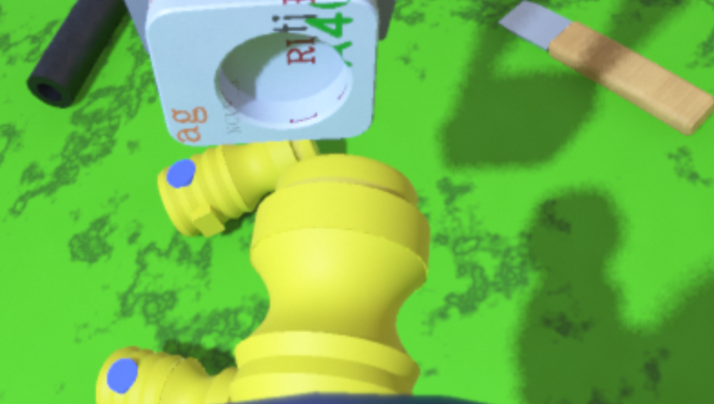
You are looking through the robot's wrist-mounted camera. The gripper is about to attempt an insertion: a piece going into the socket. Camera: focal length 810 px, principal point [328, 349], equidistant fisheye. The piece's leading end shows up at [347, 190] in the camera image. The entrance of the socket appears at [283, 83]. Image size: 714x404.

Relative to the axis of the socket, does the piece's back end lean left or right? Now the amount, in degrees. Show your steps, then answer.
Tip at [347, 190]
30 mm back along its center line: [331, 325]
If it were straight, that would be at [358, 316]
The difference has a component of 26.3 px left
At about 5.25 px/mm, that's 26.3 / 5.25 = 5.0 mm
Its back end leans asin(5.0 / 30) = 10° that way, so its tip points right
=> 10 degrees left

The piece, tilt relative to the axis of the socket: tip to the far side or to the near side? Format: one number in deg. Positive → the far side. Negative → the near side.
-8

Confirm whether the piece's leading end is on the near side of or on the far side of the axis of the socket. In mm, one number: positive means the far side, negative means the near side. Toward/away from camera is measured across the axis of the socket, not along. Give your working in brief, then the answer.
Tip at [347, 190], socket at [283, 83]
Gap along the axis ≈ 32.4 mm
Pushed straight in, it lands at [338, 81]
Its miss has a component of 1.5 px to the far side
Scale that way ≈ 3.04 px/mm
Offset = 1.5 / 3.04 = 0.5 mm
=> 0.5

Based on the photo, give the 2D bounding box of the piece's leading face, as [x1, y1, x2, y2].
[280, 154, 415, 222]

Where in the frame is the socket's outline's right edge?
[348, 79]

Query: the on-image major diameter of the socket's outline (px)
129

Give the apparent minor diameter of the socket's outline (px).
90

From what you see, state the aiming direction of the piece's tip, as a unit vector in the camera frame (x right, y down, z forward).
[0.11, -0.94, 0.32]

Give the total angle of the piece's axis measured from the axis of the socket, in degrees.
12
